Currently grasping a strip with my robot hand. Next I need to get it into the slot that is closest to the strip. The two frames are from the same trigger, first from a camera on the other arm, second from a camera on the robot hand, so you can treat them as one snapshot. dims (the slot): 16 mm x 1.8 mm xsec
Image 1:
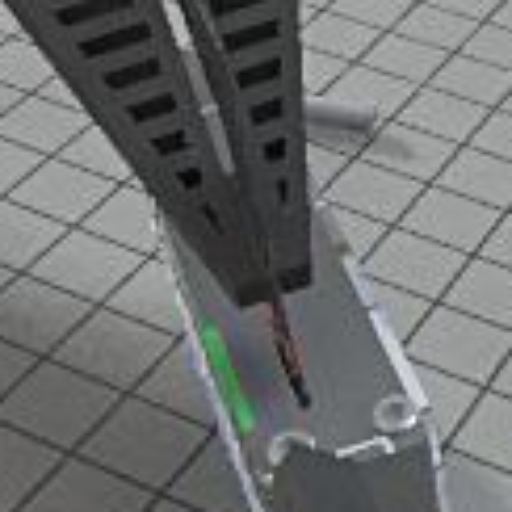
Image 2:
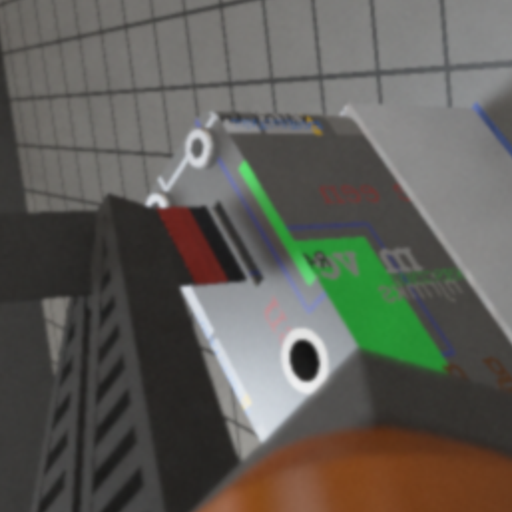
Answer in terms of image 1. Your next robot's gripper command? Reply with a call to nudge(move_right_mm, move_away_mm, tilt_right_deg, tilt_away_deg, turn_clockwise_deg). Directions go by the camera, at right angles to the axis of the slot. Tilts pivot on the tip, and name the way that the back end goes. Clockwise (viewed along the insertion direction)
nudge(0.0, 0.0, 0, 0, 0)

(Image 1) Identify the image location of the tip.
[288, 360]

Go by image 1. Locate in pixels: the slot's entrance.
[291, 372]

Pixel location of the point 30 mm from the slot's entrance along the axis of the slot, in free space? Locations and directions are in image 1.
[253, 215]

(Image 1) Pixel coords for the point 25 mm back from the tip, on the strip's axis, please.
[257, 230]

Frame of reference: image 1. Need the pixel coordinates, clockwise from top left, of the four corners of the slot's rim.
[271, 340], [282, 336], [312, 405], [300, 409]

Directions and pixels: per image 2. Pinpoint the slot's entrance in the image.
[236, 242]

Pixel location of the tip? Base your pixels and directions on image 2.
[225, 242]

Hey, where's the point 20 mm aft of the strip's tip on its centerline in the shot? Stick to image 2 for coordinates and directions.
[120, 249]

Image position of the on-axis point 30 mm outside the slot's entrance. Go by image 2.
[76, 251]

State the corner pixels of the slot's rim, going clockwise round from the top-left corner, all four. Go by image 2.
[218, 200], [262, 278], [256, 285], [212, 208]

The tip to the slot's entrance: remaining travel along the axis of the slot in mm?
2 mm

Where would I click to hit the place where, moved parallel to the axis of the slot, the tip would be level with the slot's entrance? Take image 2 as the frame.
[236, 242]

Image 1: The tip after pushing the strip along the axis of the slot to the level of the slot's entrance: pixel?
[291, 372]
